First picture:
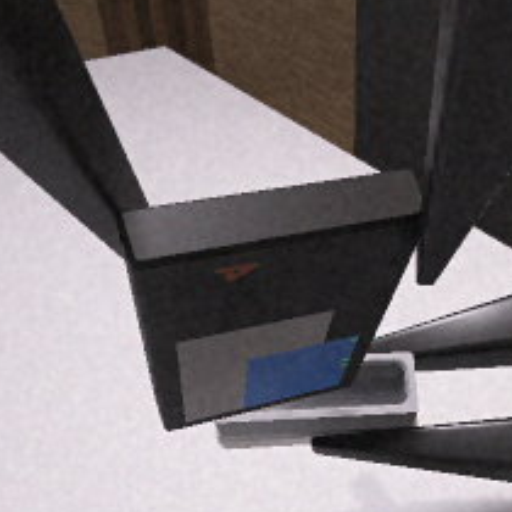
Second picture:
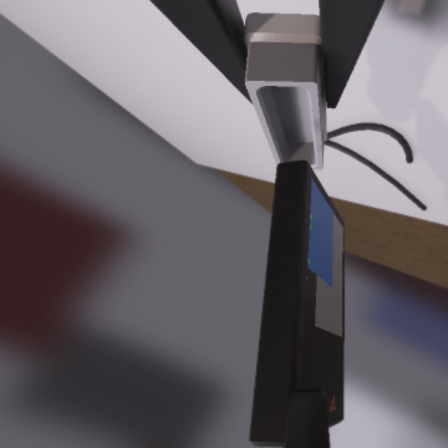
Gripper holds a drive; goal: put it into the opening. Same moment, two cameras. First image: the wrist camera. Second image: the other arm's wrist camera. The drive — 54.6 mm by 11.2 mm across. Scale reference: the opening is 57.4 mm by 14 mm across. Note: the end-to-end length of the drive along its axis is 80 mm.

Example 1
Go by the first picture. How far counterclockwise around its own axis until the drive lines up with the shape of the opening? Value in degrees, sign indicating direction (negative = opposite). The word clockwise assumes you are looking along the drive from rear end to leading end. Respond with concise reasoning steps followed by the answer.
Across its leading end, its midline runs from (163, 414) to (343, 370)
Matched to the opening, that would run from (160, 390) to (348, 392)
So it's rolled about 15° counterclockwise
=> -15

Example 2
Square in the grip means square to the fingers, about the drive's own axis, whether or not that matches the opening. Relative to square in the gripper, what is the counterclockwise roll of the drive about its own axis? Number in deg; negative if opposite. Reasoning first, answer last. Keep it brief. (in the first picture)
Across its leading end, its midline runs from (163, 414) to (343, 370)
Square in the fingers, that would run from (160, 381) to (348, 401)
So it's rolled about 21° counterclockwise
=> 21

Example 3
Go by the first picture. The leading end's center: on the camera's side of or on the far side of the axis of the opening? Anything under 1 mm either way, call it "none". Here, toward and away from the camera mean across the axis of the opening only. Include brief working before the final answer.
The first picture: leading end at (257, 391), opening at (315, 386)
The second picture: leading end at (316, 196), opening at (293, 136)
Let g be the gap along the axis, d the offset away from the first picture's camera, and s the offset to the right in the first picture
s ≈ -17.0 mm
In the first picture it looks -0.6 mm out along the axis: 0.38 g + 0.92 d + 0.09 s = -0.6
In the second picture it looks 22.9 mm out along the axis: 0.88 g + 0.11 d - 0.45 s = 22.9
Solving: g = 18.1 mm, d = -6.5 mm
=> Camera's side

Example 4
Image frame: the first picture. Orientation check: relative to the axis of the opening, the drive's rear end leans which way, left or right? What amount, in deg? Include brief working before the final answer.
Leading end at (257, 391)
50 mm back along its center line: (270, 301)
If it were straight, that would be at (232, 302)
The difference has a component of 37.8 px right
At about 4.74 px/mm, that's 37.8 / 4.74 = 8.0 mm
Its rear end leans asin(8.0 / 50) = 9° that way, so its leading end points left
=> Right, 9°

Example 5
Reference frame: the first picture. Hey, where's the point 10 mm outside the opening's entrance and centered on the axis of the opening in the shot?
(314, 373)

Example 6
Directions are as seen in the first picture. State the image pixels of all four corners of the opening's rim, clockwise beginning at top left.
(221, 370), (404, 361), (408, 402), (222, 412)

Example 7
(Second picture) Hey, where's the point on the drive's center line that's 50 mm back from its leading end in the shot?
(310, 327)

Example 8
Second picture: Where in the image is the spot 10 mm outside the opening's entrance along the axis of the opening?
(292, 161)

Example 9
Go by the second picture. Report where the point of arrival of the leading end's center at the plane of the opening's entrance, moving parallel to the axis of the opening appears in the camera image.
(317, 155)

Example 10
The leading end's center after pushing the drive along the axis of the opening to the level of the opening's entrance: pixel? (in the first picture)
(263, 413)
